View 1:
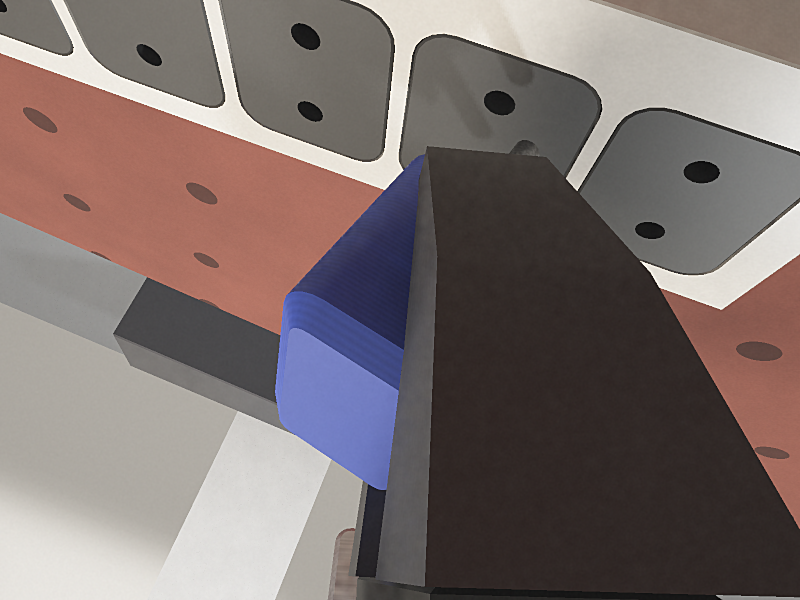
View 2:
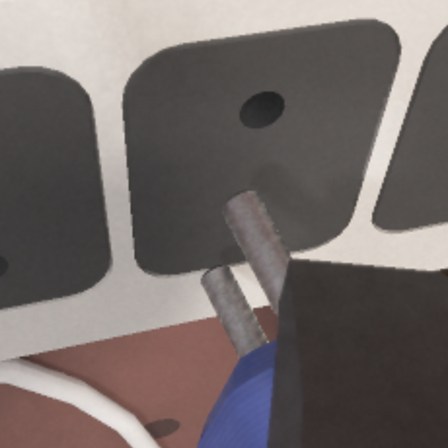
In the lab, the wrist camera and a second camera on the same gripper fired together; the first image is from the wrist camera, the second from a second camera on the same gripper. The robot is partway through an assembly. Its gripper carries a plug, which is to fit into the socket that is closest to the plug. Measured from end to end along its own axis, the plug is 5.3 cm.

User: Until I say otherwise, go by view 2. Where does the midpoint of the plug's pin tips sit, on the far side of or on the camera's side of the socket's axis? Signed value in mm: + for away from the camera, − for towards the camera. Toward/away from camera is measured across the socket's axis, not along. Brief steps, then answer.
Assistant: View 2: tip at [224, 238], socket at [255, 169]
View 1: tip at [508, 191], socket at [487, 139]
Let g be the gap along the axis, d the offset away from view 2's camera, and s the offset to the right in view 2
s ≈ -6.4 mm
In view 2 it looks 6.0 mm out along the axis: 0.78 g + 0.62 d + 0.02 s = 6.0
In view 1 it looks 7.0 mm out along the axis: 0.76 g - 0.61 d + 0.2 s = 7.0
Solving: g = 9.4 mm, d = -1.9 mm
So: -1.9
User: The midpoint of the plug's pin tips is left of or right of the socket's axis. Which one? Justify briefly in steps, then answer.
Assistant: Tip at [224, 238], socket at [255, 169]
Gap along the axis ≈ 9.4 mm
Pushed straight in, it lands at [203, 178]
Its miss has a component of 51.3 px left
Scale that way ≈ 8.03 px/mm
Offset = 51.3 / 8.03 = 6.4 mm
So: left
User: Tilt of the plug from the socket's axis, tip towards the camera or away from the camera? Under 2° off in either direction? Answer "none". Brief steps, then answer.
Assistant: If it were straight, the plug would be seen about 55° from end-on
It's seen about 70° from end-on
Its back end leans 70 - 55 = 15° away from the camera, so its tip points towards the camera
So: towards
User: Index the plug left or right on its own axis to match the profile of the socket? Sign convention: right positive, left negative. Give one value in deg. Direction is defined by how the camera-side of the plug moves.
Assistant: -1
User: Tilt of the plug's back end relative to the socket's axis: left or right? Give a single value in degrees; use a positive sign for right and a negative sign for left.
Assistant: 8
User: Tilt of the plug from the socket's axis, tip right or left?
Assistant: left
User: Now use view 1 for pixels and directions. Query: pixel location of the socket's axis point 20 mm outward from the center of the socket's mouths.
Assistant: [454, 226]
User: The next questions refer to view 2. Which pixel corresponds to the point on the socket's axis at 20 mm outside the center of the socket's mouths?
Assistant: [303, 300]
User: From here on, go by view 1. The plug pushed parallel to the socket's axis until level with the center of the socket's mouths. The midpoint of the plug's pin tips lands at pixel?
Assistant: [522, 150]
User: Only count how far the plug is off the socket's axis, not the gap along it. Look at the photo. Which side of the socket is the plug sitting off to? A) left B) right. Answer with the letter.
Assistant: B
